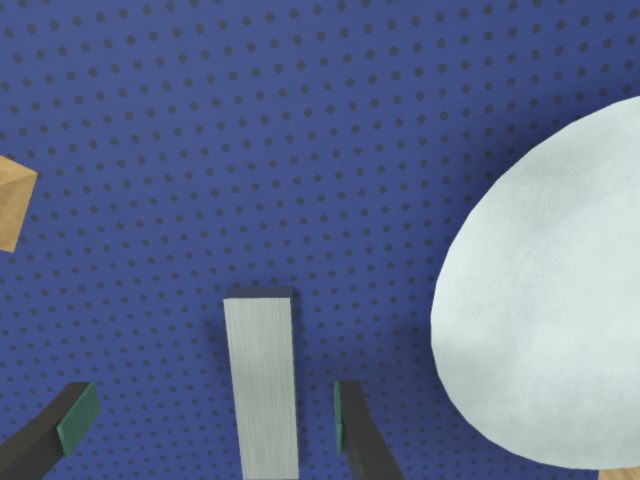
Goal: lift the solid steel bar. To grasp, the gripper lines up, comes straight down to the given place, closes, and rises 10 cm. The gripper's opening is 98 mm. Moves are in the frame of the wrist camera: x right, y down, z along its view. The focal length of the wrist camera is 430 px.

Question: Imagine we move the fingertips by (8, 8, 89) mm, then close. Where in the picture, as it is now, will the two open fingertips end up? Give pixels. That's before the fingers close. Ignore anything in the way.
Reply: (185, 357) and (342, 356)

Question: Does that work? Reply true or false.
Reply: true

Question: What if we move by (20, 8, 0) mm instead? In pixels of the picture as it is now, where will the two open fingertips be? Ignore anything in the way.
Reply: (146, 415) and (383, 414)

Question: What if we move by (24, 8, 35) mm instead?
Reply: (184, 386) and (381, 385)

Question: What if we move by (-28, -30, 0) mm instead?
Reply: (30, 323) and (266, 321)

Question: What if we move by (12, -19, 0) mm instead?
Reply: (127, 350) and (364, 349)

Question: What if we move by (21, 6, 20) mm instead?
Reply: (167, 394) and (379, 392)

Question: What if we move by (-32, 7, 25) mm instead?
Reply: (57, 390) and (264, 389)
